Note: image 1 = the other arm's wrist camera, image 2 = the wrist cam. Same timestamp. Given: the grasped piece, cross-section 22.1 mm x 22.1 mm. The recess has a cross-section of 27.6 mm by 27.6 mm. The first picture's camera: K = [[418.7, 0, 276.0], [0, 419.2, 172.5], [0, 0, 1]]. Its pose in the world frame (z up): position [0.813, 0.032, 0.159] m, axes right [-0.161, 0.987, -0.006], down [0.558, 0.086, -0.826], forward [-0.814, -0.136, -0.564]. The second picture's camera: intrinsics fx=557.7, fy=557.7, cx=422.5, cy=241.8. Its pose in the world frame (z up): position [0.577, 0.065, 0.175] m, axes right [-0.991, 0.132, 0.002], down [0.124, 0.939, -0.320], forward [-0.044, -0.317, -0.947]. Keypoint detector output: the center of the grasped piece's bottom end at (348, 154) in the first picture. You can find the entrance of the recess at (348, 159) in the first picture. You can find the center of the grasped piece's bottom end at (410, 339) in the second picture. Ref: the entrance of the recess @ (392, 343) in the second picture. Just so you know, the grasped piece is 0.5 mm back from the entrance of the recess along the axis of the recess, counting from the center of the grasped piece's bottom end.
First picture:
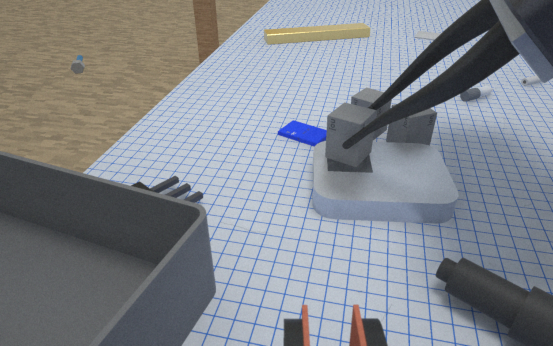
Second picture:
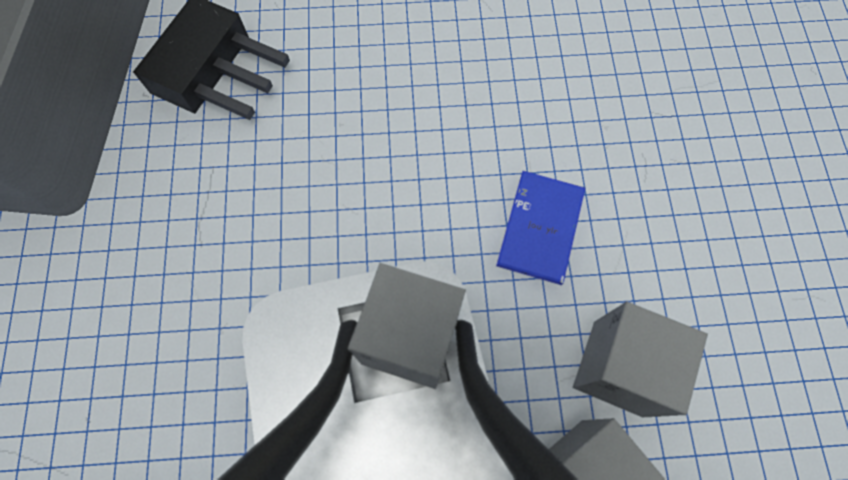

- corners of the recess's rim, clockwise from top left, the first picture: (326, 148), (368, 149), (373, 172), (327, 171)
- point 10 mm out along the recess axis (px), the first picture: (350, 146)
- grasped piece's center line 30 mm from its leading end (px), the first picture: (352, 112)
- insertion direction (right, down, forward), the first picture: [0.01, 0.83, 0.56]
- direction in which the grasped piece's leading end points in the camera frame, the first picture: [0.02, 0.83, 0.56]
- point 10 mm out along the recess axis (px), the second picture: (390, 338)
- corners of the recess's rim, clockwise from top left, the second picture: (337, 307), (428, 287), (450, 381), (354, 403)
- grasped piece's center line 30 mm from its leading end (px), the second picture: (408, 318)
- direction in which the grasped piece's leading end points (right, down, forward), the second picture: [0.00, 0.33, 0.94]
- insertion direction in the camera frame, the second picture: [0.00, 0.32, 0.95]
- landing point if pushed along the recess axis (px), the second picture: (410, 339)
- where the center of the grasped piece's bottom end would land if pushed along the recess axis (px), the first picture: (348, 155)
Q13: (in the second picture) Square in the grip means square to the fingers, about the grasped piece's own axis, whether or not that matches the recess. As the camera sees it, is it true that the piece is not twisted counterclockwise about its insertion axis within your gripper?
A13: Yes
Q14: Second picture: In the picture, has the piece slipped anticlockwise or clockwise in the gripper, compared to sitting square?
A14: clockwise
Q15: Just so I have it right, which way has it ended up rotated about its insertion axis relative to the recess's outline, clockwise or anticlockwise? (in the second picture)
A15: Clockwise
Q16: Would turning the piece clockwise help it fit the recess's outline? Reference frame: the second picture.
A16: No.
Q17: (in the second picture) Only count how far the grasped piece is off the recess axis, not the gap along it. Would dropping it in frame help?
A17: Yes
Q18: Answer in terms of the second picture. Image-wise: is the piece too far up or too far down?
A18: Too far up
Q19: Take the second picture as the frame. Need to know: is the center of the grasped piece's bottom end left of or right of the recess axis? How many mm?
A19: right, 5.2 mm
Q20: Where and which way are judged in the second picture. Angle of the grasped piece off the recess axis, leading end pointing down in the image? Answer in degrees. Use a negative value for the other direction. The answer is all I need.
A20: 0.7
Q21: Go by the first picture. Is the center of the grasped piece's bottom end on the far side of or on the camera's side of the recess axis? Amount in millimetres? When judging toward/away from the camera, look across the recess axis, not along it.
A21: far side, 5.3 mm
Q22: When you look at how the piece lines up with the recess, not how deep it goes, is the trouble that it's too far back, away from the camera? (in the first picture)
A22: Yes
